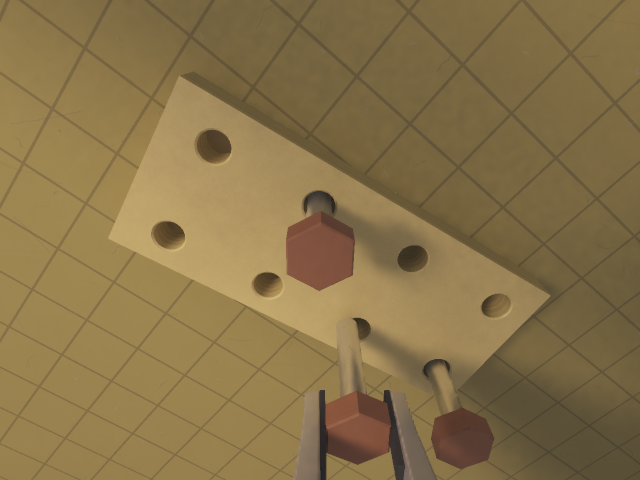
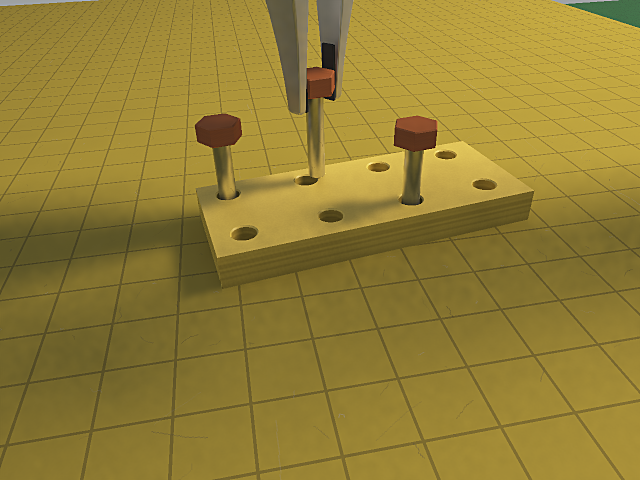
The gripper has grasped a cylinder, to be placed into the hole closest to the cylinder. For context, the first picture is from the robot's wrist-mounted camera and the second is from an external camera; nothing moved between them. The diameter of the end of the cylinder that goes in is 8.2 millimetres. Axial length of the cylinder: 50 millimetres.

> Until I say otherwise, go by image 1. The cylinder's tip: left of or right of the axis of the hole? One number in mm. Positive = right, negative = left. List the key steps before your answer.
Leading end at [346, 325], hole at [356, 330]
Gap along the axis ≈ 1.7 mm
Pushed straight in, it lands at [346, 322]
Its miss has a component of 9.7 px left
Scale that way ≈ 2.61 px/mm
Offset = 9.7 / 2.61 = 3.7 mm
=> -3.7
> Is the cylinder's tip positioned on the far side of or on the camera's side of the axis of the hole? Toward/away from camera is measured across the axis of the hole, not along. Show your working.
Image 1: leading end at [346, 325], hole at [356, 330]
Image 2: leading end at [316, 175], hole at [305, 179]
Let g be the gap along the axis, d the offset away from image 1's camera, and s the offset to the right in image 1
s ≈ -3.7 mm
In image 1 it looks -2.2 mm out along the axis: 0.62 g + 0.78 d + 0.01 s = -2.2
In image 2 it looks 1.8 mm out along the axis: 0.89 g + 0.26 d - 0.38 s = 1.8
Solving: g = 1.6 mm, d = -4.1 mm
=> Camera's side
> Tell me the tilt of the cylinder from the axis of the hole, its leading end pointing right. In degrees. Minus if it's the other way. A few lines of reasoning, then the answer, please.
Leading end at [346, 325]
50 mm back along its center line: [358, 440]
If it were straight, that would be at [358, 440]
The difference has a component of 0.0 px left
At about 3.7 px/mm, that's 0.0 / 3.7 = 0.0 mm
Its back end leans asin(0.0 / 50) = 0° that way
=> 0
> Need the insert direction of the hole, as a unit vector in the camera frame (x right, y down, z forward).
[0.00, -0.42, 0.91]
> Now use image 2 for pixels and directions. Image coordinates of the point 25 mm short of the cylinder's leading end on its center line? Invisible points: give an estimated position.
[315, 127]
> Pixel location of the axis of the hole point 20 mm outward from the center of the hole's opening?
[304, 141]
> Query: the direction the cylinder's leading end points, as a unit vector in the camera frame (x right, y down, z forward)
[0.03, 0.83, 0.56]
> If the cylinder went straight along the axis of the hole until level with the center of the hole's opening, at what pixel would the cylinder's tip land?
[317, 178]
